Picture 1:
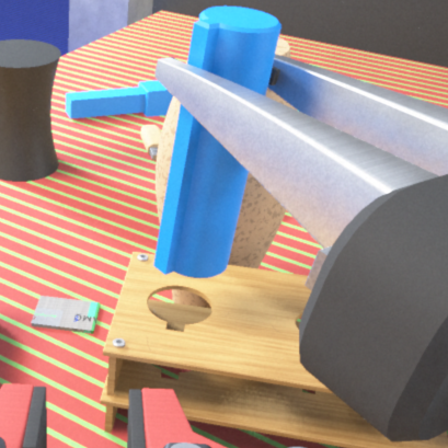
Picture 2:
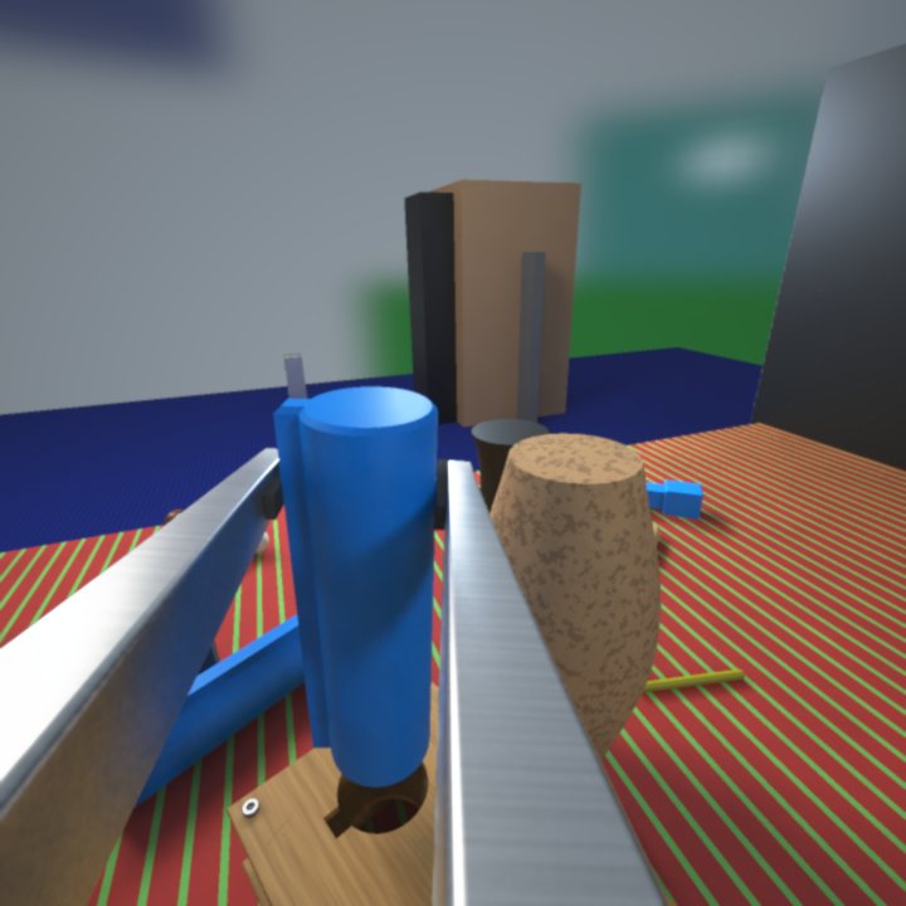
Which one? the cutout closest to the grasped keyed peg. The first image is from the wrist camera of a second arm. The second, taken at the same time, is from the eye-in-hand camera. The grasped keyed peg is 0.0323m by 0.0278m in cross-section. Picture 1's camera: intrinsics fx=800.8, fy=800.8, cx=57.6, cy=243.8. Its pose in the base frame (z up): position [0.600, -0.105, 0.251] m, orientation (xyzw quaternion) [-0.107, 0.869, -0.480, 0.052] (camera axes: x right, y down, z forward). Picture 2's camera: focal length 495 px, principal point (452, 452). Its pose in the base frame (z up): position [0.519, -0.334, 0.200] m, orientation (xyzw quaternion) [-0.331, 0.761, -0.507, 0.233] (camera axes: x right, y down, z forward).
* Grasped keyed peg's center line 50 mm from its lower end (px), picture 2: (376, 601)
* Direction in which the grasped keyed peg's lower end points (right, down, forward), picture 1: [-0.08, 0.85, 0.53]
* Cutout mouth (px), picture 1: (179, 304)
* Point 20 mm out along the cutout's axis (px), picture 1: (184, 265)
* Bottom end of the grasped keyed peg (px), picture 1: (192, 260)
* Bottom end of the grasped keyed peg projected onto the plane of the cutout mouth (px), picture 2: (386, 794)
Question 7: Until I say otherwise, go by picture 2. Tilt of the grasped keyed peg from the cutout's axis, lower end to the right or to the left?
Left
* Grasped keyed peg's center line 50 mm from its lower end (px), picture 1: (214, 150)
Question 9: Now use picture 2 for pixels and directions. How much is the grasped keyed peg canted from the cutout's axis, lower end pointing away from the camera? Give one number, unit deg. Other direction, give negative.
+3
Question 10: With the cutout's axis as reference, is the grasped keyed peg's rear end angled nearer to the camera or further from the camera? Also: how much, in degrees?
Nearer, 3°
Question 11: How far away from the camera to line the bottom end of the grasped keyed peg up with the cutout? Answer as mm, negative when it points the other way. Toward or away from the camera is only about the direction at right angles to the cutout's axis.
+3.4
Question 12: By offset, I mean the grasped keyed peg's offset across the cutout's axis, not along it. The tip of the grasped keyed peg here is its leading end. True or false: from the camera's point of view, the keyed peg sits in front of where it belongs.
True
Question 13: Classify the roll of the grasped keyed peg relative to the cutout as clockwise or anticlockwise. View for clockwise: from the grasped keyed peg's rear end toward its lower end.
Clockwise
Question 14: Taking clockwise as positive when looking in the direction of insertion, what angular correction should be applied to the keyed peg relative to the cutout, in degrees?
-42°
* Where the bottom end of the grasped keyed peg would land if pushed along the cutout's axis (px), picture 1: (187, 306)
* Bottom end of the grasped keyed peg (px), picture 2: (381, 740)
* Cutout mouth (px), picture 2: (383, 784)
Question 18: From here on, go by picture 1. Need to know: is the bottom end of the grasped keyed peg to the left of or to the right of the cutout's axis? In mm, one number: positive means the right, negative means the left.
+3.3
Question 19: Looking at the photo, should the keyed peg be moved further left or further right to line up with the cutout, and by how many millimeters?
Further left, 3.3 mm
